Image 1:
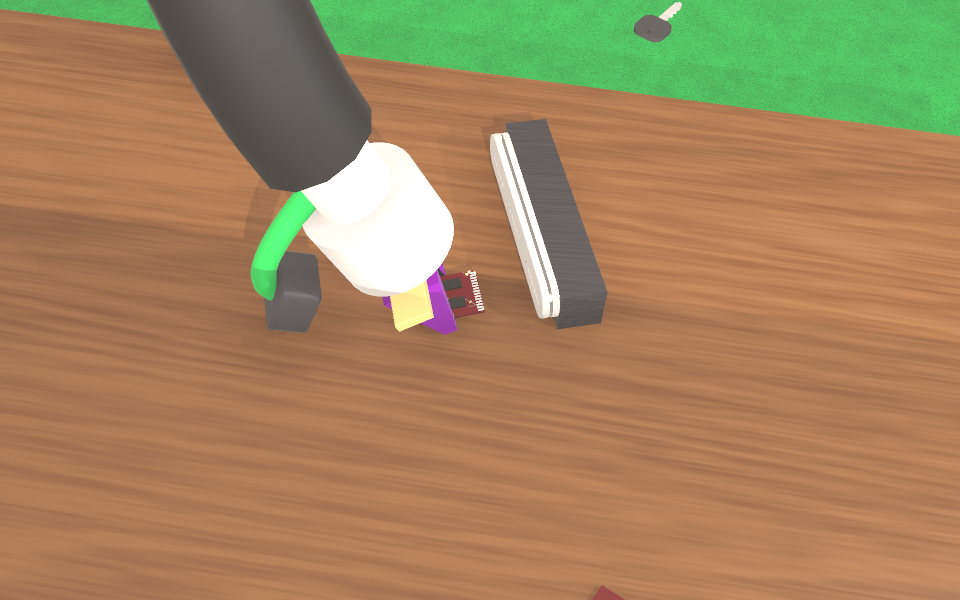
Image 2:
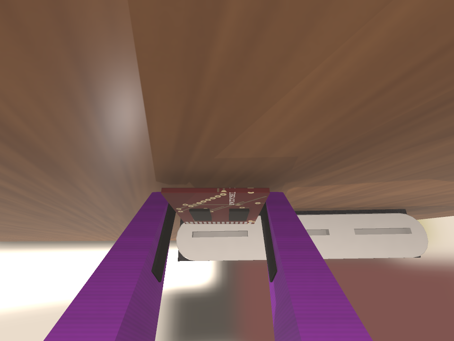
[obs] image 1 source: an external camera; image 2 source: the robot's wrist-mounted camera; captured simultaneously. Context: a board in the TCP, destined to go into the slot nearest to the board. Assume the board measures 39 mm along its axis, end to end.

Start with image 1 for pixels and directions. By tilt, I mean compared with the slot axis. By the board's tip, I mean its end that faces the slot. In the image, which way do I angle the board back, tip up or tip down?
Tip down

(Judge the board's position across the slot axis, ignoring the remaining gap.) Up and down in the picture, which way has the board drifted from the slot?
Down

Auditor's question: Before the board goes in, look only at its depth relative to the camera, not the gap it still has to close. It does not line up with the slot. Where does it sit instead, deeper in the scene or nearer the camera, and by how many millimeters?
Deeper in the scene, 4 mm

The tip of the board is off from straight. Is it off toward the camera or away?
toward
